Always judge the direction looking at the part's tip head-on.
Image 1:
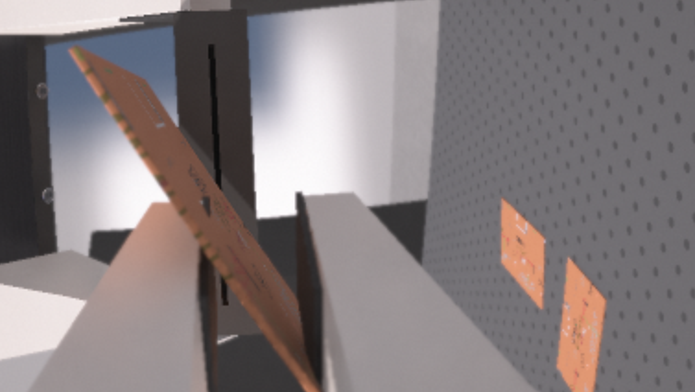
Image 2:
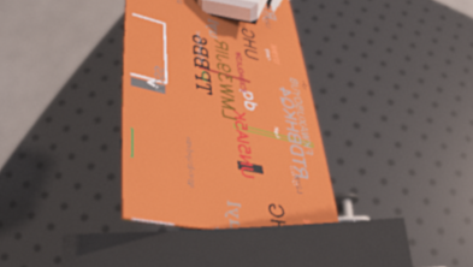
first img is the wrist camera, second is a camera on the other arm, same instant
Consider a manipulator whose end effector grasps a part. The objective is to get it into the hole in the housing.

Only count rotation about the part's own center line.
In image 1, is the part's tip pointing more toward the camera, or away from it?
Away
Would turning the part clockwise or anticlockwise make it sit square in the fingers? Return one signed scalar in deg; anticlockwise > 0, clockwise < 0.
31
